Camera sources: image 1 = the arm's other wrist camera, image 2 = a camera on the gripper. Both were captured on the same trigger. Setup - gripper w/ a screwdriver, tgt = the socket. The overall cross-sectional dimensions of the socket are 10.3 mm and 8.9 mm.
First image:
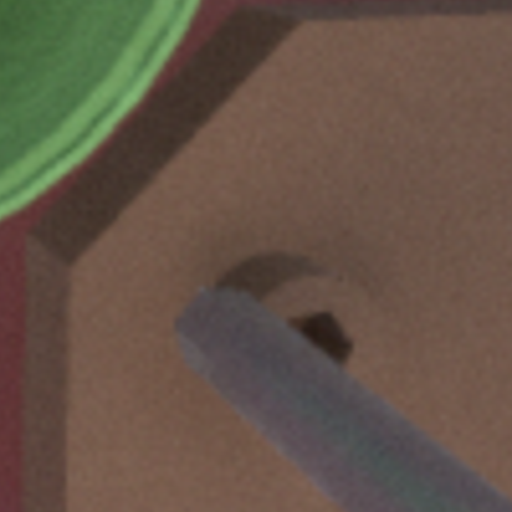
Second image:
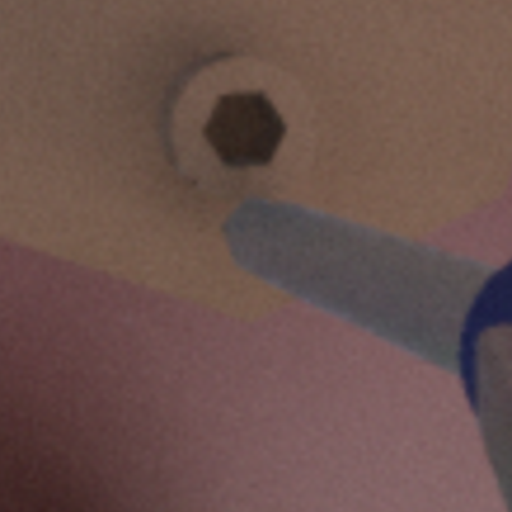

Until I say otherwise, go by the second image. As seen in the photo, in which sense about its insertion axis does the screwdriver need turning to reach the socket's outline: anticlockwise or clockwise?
anticlockwise
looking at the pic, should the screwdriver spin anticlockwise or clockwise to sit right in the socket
anticlockwise
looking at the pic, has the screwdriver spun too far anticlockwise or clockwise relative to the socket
clockwise
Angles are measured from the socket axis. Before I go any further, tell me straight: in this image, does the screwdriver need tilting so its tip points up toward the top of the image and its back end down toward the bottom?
Yes
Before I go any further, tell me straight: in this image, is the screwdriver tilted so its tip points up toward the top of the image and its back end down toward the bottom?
No
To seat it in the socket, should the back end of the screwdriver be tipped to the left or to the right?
left
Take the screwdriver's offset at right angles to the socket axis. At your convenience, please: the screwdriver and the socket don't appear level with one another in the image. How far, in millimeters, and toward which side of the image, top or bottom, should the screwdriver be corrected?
Toward the top, 12.3 mm
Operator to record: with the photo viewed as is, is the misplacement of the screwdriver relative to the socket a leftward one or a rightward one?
Rightward
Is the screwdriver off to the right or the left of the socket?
It's off to the right.
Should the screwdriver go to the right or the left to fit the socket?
It should go to the left.
